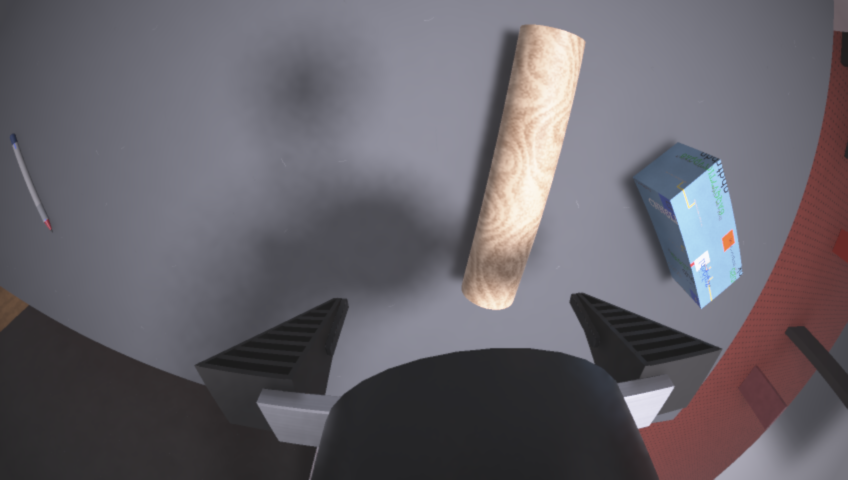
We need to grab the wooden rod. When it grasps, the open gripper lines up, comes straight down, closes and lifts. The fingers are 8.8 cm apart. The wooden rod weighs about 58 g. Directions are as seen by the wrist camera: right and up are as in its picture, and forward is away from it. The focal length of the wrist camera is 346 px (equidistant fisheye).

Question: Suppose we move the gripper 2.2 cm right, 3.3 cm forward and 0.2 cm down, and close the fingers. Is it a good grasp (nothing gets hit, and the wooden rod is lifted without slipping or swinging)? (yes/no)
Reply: no

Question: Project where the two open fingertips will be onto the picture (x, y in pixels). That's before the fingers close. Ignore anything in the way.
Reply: (407, 295) and (581, 289)

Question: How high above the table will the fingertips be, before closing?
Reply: 3.5 cm

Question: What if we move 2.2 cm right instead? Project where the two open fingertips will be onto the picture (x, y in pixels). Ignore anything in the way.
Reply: (404, 303) and (615, 295)

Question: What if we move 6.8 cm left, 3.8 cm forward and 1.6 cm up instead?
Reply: (243, 255) and (404, 254)

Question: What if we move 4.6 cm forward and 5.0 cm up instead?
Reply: (367, 191) and (534, 189)
